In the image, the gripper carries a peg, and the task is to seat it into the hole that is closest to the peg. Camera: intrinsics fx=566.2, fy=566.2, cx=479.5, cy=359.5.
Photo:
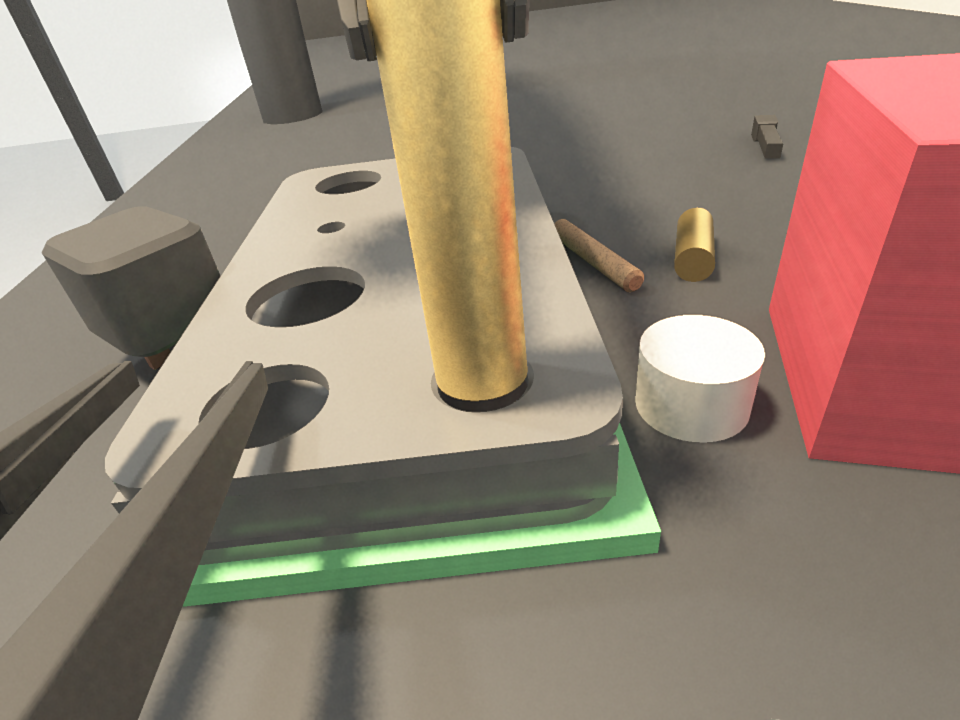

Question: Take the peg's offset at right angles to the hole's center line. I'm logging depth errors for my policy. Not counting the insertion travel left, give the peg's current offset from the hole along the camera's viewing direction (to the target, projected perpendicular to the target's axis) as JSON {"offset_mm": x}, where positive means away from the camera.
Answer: {"offset_mm": -2.1}

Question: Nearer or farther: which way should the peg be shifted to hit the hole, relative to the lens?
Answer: Farther

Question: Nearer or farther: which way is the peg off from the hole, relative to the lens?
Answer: Nearer

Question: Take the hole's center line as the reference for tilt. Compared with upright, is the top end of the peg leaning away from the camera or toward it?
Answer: away

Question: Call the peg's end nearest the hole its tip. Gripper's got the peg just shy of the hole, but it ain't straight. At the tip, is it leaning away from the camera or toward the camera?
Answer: Toward
